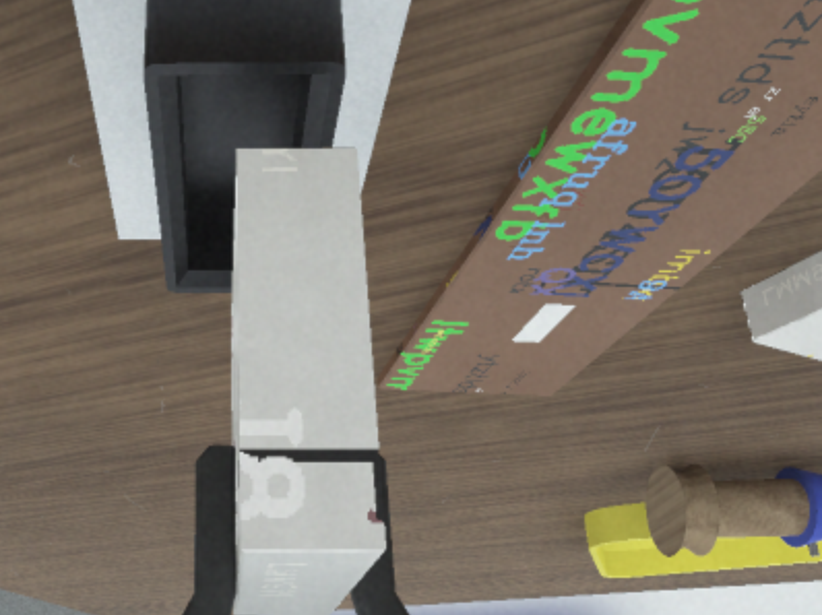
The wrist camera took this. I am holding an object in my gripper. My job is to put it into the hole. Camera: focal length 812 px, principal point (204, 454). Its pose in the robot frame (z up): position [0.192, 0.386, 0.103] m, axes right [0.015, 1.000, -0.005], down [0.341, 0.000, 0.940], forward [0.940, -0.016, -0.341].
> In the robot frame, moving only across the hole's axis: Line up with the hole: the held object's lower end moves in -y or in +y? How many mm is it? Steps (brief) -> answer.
Move right ≈ -5.9 mm, along [-0.06, 1.00, 0.00]
Move away from the camera ≈ 1.7 mm, along [1.00, 0.06, 0.00]
y: -5.9 × 1.0 + 1.7 × 0.06 = -5.8 mm
Final answer: -y, 5.8 mm
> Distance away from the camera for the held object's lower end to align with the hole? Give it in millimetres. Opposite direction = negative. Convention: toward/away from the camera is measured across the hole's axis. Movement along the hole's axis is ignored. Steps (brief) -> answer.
Leading end at (283, 247), hole at (239, 200)
Gap along the axis ≈ 9.2 mm
Pushed straight in, it lands at (281, 191)
Its miss has a component of 7.9 px toward the camera
Scale that way ≈ 4.56 px/mm
Offset = 7.9 / 4.56 = 1.7 mm
Final answer: 1.7
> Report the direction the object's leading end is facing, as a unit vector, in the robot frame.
[0.00, 0.00, -1.00]
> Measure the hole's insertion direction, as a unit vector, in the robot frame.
[0.00, 0.00, -1.00]
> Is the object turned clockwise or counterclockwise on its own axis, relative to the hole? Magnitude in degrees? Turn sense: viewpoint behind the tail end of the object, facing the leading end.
0°
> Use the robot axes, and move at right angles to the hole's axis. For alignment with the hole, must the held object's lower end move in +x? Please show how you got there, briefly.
Move right ≈ -5.9 mm, along [-0.06, 1.00, 0.00]
Move away from the camera ≈ 1.7 mm, along [1.00, 0.06, 0.00]
x: -5.9 × -0.06 + 1.7 × 1.0 = 2.1 mm
Final answer: Yes
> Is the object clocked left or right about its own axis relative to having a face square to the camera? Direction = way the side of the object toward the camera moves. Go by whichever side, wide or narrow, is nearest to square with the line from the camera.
Right
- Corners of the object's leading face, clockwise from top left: (236, 146), (356, 145), (316, 319), (231, 319)
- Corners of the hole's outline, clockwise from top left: (175, 88), (312, 87), (284, 280), (187, 281)
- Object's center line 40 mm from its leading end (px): (292, 536)
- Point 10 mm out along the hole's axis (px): (240, 261)
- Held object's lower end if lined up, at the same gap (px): (240, 256)
